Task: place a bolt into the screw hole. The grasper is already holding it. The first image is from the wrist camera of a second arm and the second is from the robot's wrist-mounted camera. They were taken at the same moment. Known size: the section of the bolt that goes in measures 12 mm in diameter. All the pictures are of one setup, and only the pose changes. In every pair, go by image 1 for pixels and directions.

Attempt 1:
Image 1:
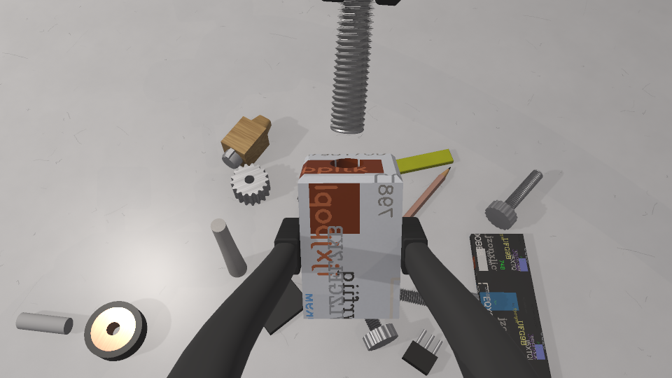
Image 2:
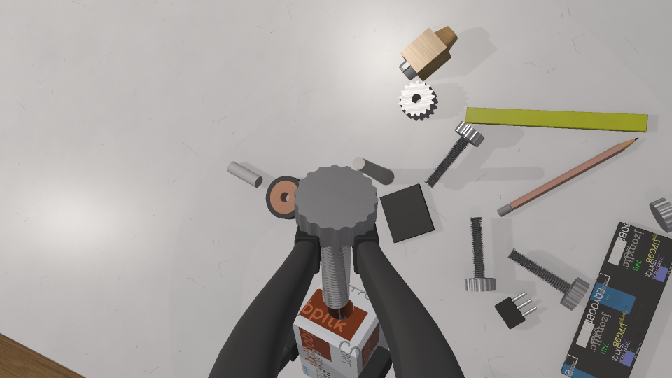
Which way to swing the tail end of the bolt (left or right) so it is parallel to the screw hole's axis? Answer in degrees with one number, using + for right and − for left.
-5

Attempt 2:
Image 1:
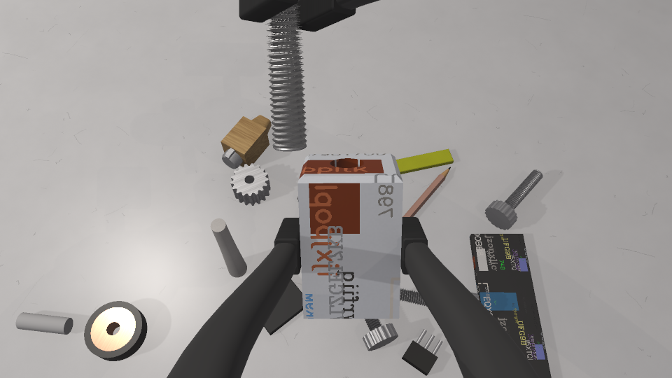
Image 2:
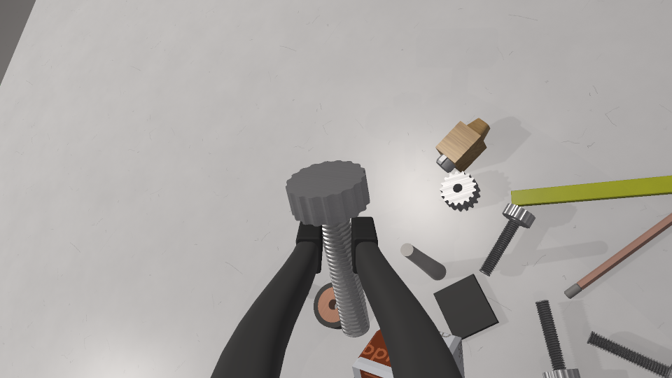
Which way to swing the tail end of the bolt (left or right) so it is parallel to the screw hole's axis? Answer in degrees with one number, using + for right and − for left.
0

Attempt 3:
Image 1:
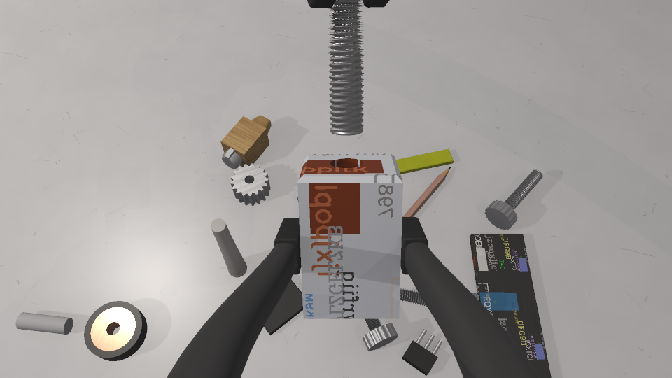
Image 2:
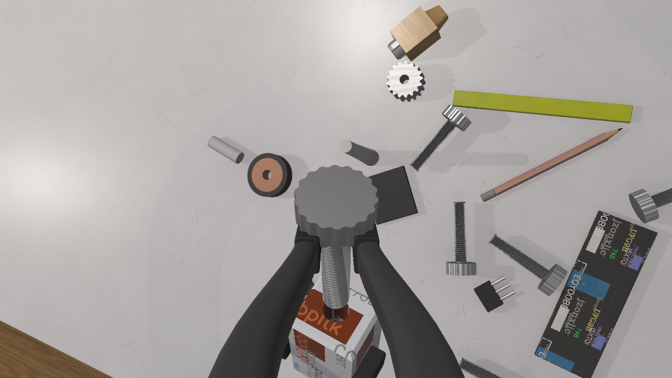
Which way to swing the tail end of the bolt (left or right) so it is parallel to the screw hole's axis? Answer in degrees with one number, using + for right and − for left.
0

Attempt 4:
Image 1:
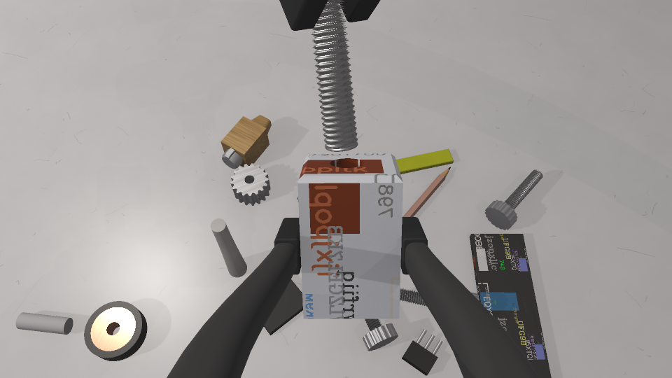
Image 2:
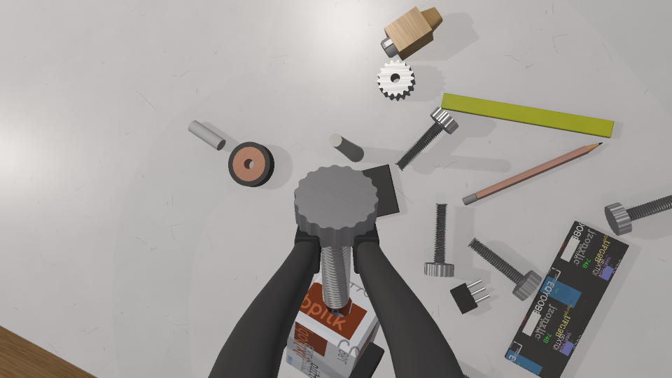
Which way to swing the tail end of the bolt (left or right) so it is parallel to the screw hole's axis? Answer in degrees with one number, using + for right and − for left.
+5
